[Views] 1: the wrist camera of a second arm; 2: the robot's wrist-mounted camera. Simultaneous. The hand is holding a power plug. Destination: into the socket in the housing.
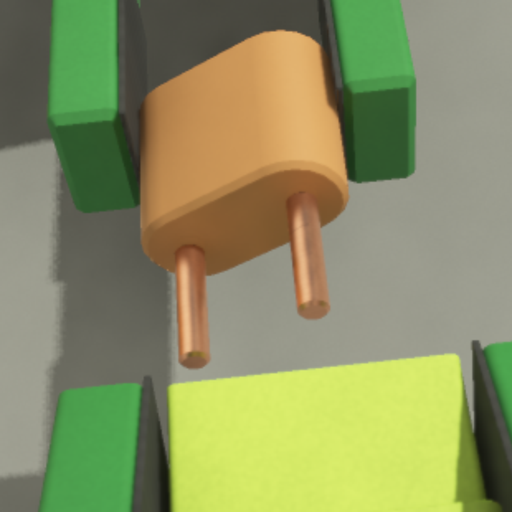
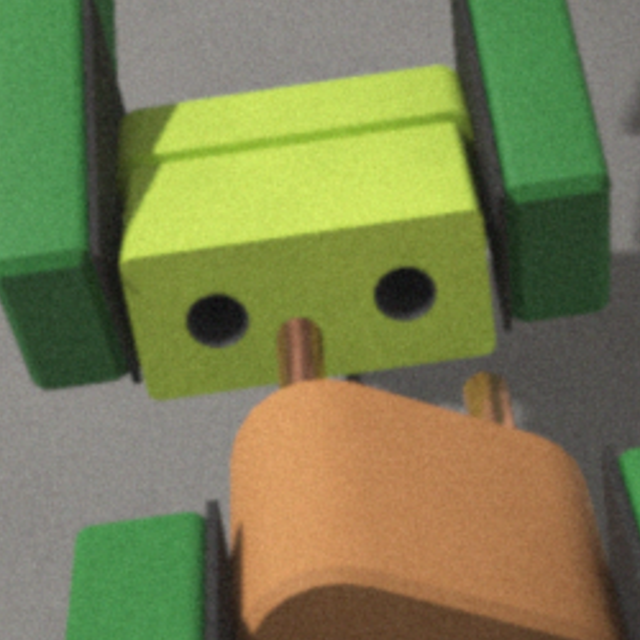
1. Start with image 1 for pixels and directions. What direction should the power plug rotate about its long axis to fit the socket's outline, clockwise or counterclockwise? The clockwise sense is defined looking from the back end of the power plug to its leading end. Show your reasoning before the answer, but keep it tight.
Across its leading end, its midline runs from (182, 368) to (327, 306)
Matched to the socket, that would run from (166, 347) to (340, 328)
So it's rolled about 28° clockwise
So: counterclockwise

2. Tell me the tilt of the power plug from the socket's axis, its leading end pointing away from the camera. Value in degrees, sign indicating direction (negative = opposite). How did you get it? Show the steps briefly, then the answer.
Leading end at (253, 338)
30 mm back along its center line: (239, 166)
If it were straight, that would be at (239, 166)
The difference has a component of 0.0 px away from the camera
At about 4.48 px/mm, that's 0.0 / 4.48 = 0.0 mm
Its back end leans asin(0.0 / 30) = 0° that way
So: 0

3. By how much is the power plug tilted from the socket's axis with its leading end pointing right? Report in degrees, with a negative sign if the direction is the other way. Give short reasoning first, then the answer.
Leading end at (253, 338)
30 mm back along its center line: (239, 166)
If it were straight, that would be at (239, 166)
The difference has a component of 0.0 px right
At about 6.83 px/mm, that's 0.0 / 6.83 = 0.0 mm
Its back end leans asin(0.0 / 30) = 0° that way
So: 0

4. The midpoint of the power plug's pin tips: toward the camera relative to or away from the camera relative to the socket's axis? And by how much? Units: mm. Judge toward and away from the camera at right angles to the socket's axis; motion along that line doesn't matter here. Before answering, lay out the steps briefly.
Image 1: leading end at (253, 338), socket at (316, 403)
Image 2: leading end at (393, 361), socket at (311, 307)
Let g be the gap along the axis, d the offset away from image 1's camera, and s the offset to the right in image 1
s ≈ -7.3 mm
In image 1 it looks 9.4 mm out along the axis: 0.87 g - 0.5 d - 0.01 s = 9.4
In image 2 it looks 5.7 mm out along the axis: 0.51 g + 0.86 d + 0.09 s = 5.7
Solving: g = 11.2 mm, d = 0.8 mm
So: away, 0.8 mm

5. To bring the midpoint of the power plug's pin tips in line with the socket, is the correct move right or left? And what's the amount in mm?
right, 7.3 mm

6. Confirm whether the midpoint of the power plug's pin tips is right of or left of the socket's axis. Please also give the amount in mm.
left, 7.3 mm

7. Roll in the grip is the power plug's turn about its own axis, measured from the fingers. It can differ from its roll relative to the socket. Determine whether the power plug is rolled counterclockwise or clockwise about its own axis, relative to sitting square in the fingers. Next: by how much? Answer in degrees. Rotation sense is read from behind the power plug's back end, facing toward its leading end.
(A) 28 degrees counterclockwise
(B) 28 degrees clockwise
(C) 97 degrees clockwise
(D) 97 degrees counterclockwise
B
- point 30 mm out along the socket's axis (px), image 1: (295, 218)
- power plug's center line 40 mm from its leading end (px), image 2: (432, 635)
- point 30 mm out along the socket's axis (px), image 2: (325, 483)
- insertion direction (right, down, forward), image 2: [-0.05, -0.51, 0.86]
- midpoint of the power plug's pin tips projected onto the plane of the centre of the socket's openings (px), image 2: (384, 301)
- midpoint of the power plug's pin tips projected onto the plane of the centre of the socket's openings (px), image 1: (258, 412)

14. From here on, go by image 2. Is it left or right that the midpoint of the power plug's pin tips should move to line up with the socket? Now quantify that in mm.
left, 7.4 mm

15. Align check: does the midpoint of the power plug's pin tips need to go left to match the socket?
yes
